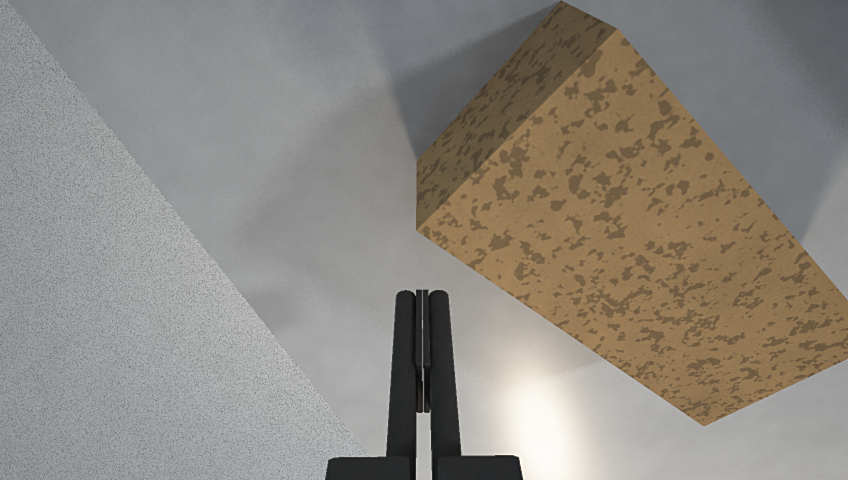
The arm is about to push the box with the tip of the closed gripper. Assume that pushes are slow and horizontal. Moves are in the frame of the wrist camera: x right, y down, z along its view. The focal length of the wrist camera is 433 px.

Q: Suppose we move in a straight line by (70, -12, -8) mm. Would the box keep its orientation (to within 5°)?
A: No.

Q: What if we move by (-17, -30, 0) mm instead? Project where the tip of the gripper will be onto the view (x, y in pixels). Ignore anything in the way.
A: (370, 223)
